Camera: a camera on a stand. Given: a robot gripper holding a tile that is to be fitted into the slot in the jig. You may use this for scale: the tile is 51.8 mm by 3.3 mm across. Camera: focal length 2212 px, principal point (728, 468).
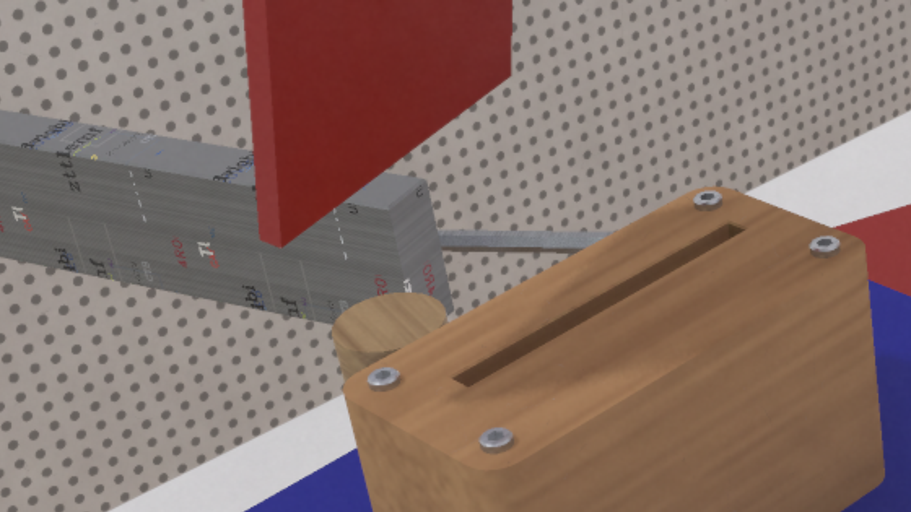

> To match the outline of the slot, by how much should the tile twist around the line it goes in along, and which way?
Clockwise, 17°.

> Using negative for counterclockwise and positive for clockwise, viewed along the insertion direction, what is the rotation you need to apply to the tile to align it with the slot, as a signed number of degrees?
+17°

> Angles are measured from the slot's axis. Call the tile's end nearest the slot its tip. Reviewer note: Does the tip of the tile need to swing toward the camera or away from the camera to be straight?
The tip needs to swing 7° toward the camera.

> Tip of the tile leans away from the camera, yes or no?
Yes

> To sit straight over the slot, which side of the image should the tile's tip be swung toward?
Right

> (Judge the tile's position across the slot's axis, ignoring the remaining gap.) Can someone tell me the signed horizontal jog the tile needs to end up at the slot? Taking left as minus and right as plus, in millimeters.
+24.4 mm

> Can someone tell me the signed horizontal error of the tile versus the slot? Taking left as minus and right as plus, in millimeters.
-24.4 mm

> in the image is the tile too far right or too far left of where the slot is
too far left

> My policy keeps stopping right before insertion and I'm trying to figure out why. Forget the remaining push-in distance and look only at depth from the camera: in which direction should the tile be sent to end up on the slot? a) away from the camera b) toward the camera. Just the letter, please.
a

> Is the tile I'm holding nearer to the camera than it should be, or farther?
It's nearer than it should be.

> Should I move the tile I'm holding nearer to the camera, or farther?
I should move it farther.
